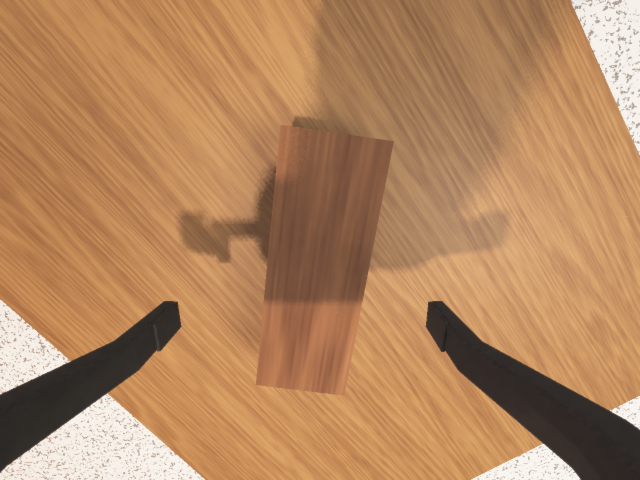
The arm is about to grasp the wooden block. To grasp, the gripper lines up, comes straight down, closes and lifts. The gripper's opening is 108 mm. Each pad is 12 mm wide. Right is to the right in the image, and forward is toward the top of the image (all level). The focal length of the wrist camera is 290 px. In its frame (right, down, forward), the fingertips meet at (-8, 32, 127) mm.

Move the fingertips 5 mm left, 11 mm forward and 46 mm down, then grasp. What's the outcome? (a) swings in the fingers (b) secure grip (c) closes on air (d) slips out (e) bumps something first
b

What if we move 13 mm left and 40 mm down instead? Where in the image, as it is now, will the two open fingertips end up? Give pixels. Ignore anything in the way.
(190, 277) and (379, 277)

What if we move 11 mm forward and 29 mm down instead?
(203, 267) and (409, 267)

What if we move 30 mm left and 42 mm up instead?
(14, 384) and (374, 385)

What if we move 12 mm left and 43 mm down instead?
(195, 276) and (380, 275)
